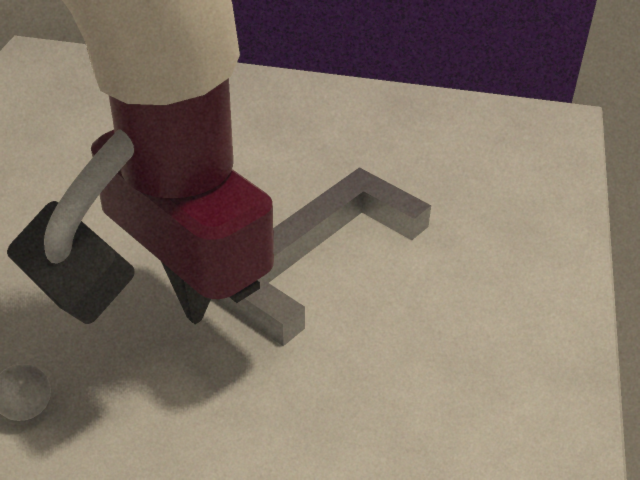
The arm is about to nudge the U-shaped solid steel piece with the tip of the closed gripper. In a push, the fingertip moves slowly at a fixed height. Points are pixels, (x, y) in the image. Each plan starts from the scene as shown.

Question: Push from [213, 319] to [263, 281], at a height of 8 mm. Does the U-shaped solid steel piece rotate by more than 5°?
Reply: No.

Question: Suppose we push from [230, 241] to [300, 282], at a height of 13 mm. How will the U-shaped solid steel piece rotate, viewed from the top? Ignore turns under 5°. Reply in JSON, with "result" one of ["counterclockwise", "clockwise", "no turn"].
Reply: {"result": "counterclockwise"}

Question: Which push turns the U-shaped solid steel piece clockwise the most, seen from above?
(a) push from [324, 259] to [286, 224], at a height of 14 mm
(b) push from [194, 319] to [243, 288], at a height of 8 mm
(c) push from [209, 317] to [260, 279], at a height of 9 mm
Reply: (a)
